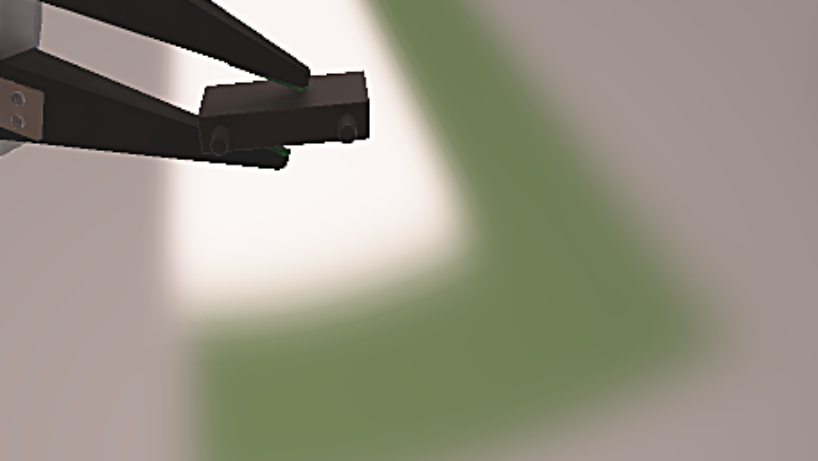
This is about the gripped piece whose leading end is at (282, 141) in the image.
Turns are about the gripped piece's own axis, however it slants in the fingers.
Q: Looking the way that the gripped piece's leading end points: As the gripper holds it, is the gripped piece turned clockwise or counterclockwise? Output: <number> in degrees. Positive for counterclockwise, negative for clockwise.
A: -19
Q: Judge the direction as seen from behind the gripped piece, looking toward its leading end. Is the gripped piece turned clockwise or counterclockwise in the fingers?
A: Clockwise
